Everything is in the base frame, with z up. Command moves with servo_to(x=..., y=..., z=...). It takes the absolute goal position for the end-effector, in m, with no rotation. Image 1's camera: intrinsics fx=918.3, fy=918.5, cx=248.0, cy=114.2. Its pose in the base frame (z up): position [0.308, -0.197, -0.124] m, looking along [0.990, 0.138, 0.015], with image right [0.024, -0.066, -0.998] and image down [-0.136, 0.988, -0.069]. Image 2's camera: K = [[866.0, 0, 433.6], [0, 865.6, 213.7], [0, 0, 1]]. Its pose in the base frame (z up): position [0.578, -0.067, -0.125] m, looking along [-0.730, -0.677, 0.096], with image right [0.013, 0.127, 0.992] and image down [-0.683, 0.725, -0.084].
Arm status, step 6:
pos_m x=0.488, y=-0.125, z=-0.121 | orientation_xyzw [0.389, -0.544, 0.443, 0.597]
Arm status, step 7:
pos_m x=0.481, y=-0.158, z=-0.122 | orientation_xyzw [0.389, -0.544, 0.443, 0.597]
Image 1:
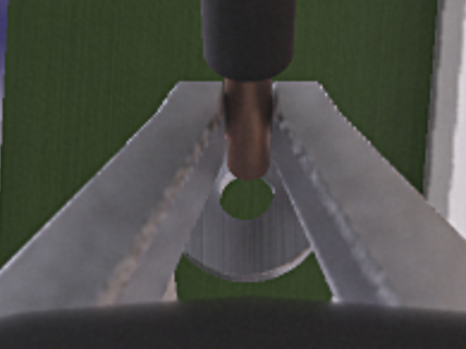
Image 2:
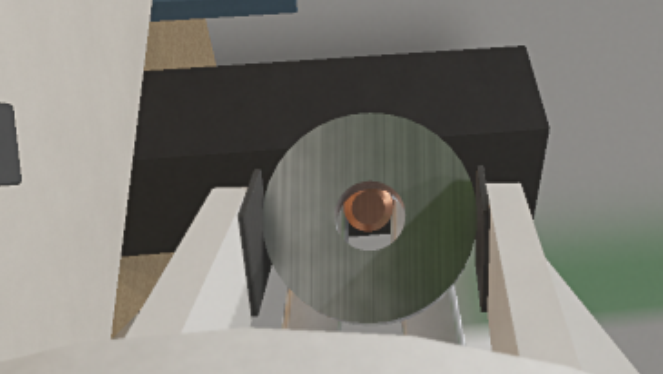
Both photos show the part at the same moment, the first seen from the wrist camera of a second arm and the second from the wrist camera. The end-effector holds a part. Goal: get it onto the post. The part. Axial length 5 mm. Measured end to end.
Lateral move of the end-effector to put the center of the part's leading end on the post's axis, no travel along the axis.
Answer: servo_to(x=0.482, y=-0.159, z=-0.122)
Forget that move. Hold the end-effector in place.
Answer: servo_to(x=0.481, y=-0.158, z=-0.122)
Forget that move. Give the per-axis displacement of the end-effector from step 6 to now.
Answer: x=-0.007, y=-0.033, z=-0.001
